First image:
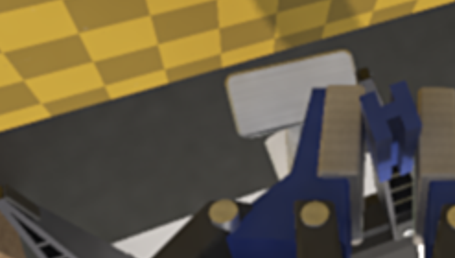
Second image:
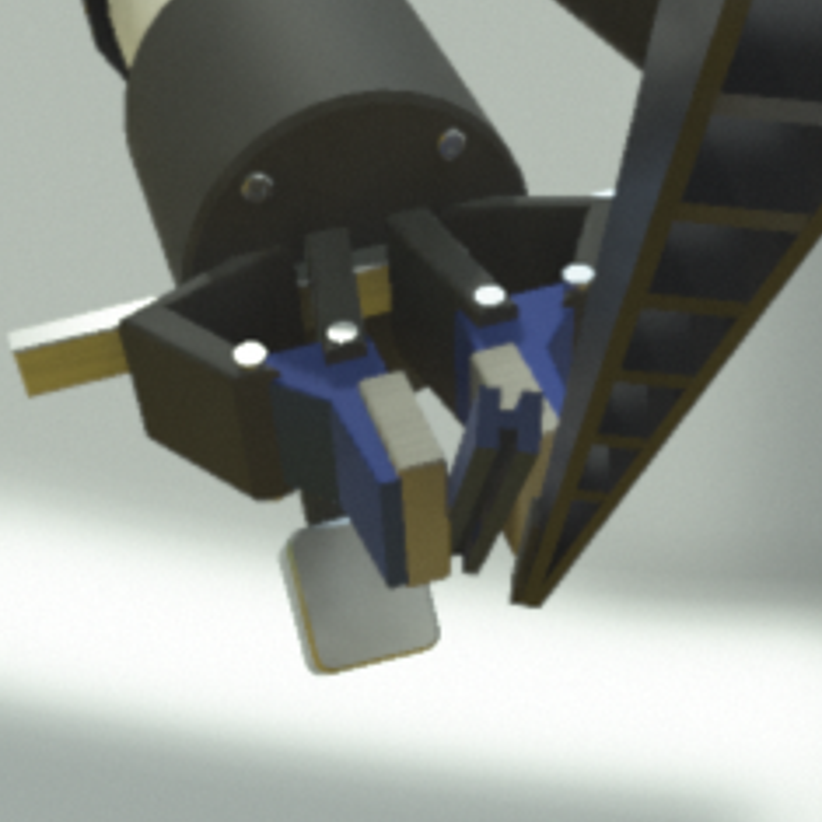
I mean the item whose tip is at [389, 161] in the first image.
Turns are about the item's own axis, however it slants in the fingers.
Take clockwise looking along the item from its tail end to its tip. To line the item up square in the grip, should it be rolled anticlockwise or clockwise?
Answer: Clockwise

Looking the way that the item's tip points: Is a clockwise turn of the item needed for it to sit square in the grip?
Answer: Yes
